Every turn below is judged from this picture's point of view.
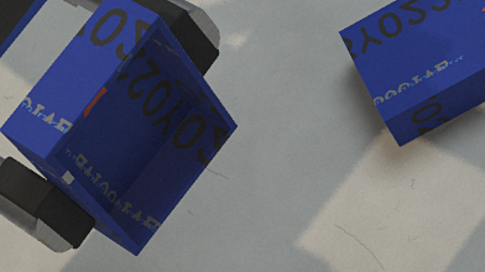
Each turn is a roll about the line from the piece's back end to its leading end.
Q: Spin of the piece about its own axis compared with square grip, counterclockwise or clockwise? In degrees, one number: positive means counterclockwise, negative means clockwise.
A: -3
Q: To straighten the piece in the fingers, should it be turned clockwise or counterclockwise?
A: Counterclockwise
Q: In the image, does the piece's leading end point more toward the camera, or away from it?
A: Toward
